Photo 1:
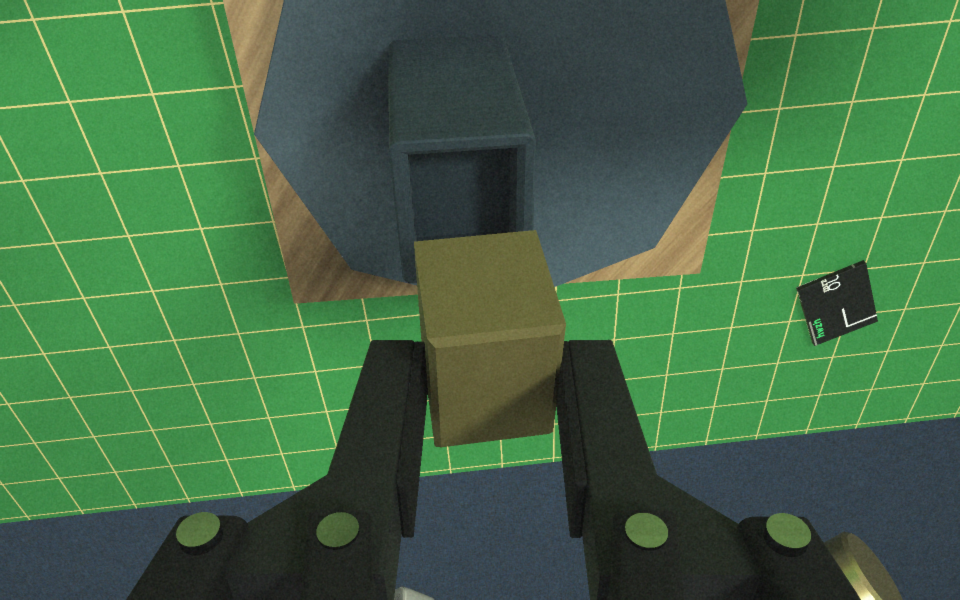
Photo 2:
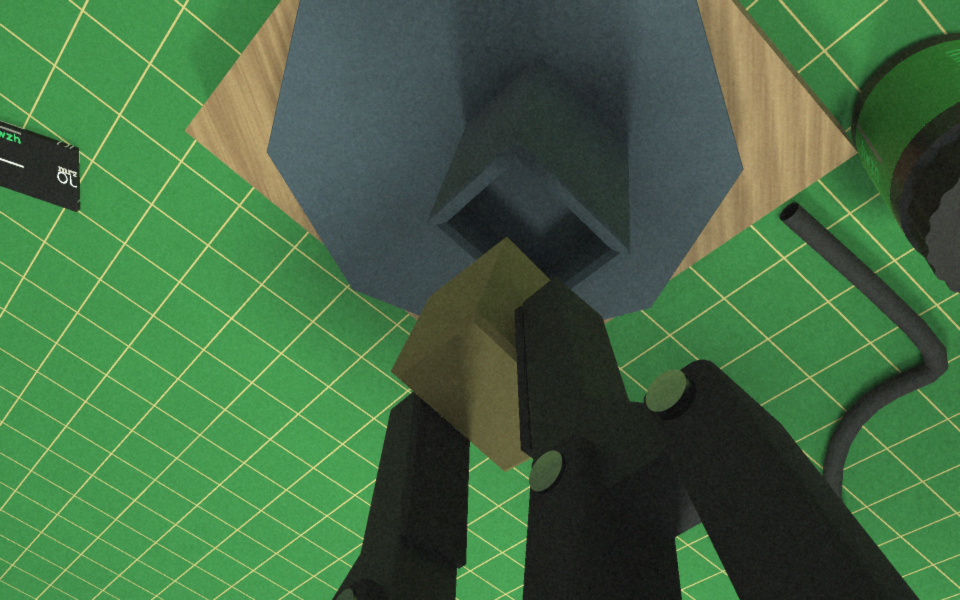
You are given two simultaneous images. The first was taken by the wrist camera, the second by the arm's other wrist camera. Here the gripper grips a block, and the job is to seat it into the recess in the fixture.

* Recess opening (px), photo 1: (465, 214)
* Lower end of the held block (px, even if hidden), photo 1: (474, 290)
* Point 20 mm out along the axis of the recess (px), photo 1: (474, 280)
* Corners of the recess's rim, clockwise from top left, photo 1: (407, 158), (518, 151), (516, 264), (418, 271)
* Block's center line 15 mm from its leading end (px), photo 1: (489, 357)
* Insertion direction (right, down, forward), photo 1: [-0.09, -0.64, 0.76]
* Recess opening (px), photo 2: (527, 238)
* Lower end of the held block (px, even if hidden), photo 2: (519, 314)
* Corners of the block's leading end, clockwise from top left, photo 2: (439, 294), (507, 241), (602, 335), (530, 379)
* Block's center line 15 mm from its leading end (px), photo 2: (500, 370)
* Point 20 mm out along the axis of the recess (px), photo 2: (516, 298)
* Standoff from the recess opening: 24.0 mm
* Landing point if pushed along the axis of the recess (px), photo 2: (532, 241)
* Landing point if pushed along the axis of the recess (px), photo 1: (463, 210)
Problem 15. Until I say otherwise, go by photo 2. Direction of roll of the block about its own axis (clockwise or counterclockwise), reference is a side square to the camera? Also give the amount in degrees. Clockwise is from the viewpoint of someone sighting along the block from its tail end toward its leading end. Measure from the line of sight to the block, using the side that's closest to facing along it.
30.7° clockwise
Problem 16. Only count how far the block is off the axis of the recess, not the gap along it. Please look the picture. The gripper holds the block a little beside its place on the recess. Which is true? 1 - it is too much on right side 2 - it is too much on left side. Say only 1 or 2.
1
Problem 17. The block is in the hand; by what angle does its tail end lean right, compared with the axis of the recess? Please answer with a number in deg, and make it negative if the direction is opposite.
-5.3
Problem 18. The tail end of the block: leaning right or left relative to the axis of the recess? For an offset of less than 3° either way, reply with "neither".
Left
